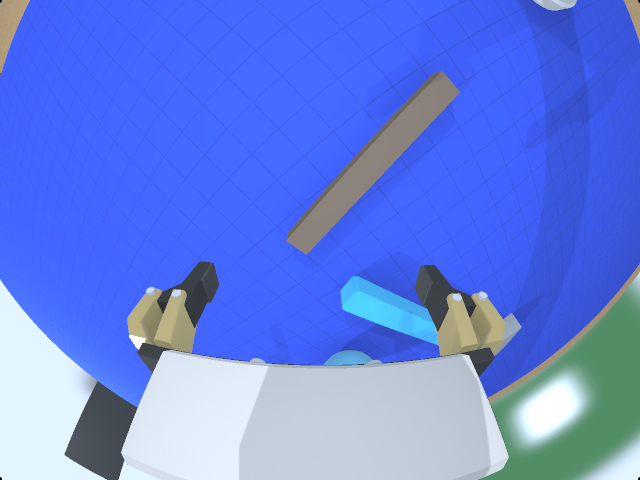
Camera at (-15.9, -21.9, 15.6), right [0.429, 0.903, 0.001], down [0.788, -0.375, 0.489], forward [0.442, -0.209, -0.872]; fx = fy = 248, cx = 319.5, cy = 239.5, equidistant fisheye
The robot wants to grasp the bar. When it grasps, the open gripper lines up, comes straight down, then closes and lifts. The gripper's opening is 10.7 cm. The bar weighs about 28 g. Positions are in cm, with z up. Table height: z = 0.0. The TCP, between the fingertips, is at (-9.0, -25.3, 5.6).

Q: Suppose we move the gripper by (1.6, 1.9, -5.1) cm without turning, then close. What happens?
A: It's held firmly, and lifts cleanly.
